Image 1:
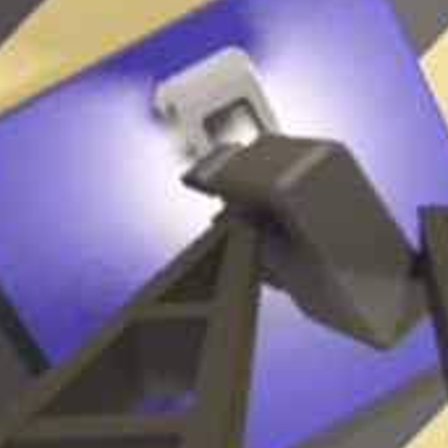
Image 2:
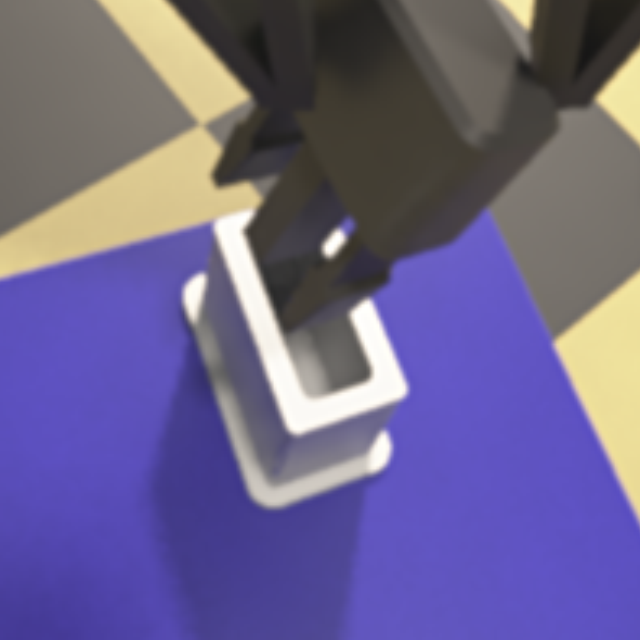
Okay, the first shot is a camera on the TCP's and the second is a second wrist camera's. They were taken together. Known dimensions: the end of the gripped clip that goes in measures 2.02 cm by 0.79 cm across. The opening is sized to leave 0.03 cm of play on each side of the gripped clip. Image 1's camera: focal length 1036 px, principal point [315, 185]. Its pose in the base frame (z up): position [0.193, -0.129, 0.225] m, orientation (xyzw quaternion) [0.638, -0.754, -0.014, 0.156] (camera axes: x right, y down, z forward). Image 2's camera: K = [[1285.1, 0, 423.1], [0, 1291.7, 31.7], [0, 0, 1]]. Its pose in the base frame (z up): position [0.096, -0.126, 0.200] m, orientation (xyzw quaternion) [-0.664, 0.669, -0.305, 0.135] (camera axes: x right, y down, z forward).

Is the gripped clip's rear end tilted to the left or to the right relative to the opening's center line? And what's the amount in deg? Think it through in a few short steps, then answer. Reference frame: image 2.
Tip at [280, 242]
30 mm back along its center line: [420, 58]
If it were straight, that would be at [332, 67]
The difference has a component of 81.6 px to the right
At about 12.3 px/mm, that's 81.6 / 12.3 = 6.6 mm
Its rear end leans asin(6.6 / 30) = 13° that way, so its tip points to the left
=> Right, 13°
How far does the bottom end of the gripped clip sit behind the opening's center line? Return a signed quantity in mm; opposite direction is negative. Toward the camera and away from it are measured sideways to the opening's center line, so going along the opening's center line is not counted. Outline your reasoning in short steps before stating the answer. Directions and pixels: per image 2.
Image 2: tip at [280, 242], opening at [308, 305]
Image 1: tip at [236, 211], opening at [253, 164]
Let g be the gap along the axis, d the offset away from image 2's camera, and s the offset to the right in image 2
s ≈ -4.9 mm
In image 2 it looks 4.7 mm out along the axis: 0.44 g + 0.9 d + 0.03 s = 4.7
In image 1 it looks 3.7 mm out along the axis: 0.26 g - 0.66 d + 0.71 s = 3.7
Solving: g = 18.4 mm, d = -3.6 mm
=> -3.6
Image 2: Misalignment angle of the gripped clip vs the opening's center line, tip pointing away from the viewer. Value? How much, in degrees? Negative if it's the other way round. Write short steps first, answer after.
Tip at [280, 242]
30 mm back along its center line: [420, 58]
If it were straight, that would be at [332, 67]
The difference has a component of 45.6 px away from the viewer
At about 9.86 px/mm, that's 45.6 / 9.86 = 4.6 mm
Its rear end leans asin(4.6 / 30) = 9° that way, so its tip points toward the viewer
=> -9
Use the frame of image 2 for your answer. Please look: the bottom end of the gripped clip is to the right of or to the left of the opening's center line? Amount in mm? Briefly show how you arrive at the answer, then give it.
Tip at [280, 242], opening at [308, 305]
Gap along the axis ≈ 18.5 mm
Pushed straight in, it lands at [257, 320]
Its miss has a component of 44.1 px to the left
Scale that way ≈ 9.09 px/mm
Offset = 44.1 / 9.09 = 4.9 mm
=> Left, 4.9 mm
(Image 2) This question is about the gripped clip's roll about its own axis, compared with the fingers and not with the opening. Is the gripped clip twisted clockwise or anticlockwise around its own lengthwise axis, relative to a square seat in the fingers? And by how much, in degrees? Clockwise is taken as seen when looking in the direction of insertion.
Anticlockwise, 32°
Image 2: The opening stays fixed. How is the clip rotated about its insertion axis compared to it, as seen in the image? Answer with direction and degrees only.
counterclockwise 6 degrees
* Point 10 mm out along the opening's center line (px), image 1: [264, 177]
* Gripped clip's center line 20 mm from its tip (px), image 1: [299, 230]
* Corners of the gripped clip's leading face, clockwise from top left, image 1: [177, 178], [221, 142], [292, 243], [251, 279]
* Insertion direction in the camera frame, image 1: [-0.22, -0.22, 0.95]
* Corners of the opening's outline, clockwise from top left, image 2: [241, 234], [311, 215], [378, 379], [305, 404]
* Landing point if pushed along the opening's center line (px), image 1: [219, 182]
